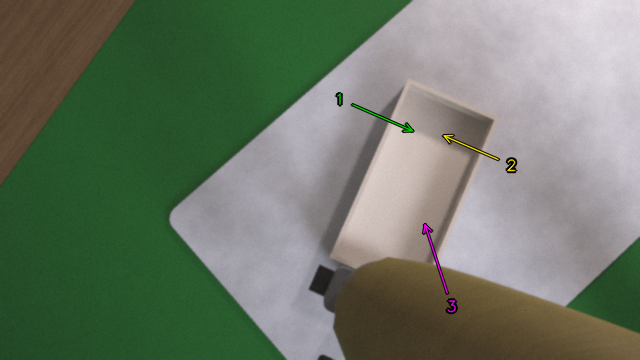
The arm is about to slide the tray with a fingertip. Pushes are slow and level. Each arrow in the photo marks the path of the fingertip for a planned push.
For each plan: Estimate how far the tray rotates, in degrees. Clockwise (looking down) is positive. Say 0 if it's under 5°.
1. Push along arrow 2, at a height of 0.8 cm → -22
